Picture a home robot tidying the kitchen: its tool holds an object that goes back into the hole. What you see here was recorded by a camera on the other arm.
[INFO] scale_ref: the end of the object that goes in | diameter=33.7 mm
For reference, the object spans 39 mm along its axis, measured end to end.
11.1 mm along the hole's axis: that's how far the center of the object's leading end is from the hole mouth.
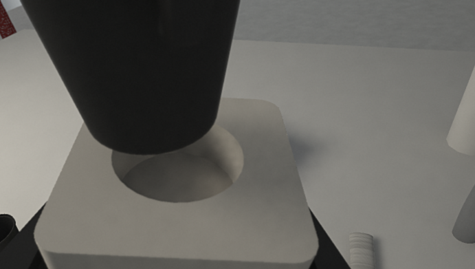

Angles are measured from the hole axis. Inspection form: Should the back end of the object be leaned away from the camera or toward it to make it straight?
The back end should be leaned 2° away from the camera.
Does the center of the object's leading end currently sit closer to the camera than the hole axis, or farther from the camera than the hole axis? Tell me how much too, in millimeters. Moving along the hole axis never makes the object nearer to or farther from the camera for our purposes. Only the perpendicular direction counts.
Farther, 4.1 mm
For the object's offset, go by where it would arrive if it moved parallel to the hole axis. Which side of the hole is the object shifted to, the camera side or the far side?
The far side, 4.1 mm.
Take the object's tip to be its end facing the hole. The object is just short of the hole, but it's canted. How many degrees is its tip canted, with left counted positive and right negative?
-4°
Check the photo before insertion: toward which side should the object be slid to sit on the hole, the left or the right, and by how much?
The right, 6.7 mm
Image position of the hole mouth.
(178, 153)
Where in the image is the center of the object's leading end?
(152, 110)
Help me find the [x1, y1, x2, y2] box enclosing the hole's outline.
[111, 115, 243, 202]
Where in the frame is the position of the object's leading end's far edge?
(153, 77)
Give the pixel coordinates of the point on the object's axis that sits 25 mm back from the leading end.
(138, 12)
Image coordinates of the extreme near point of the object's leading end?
(151, 154)
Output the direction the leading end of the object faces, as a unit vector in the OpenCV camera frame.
[0.03, 0.71, 0.71]
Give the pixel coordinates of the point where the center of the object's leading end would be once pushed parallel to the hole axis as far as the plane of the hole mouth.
(154, 143)
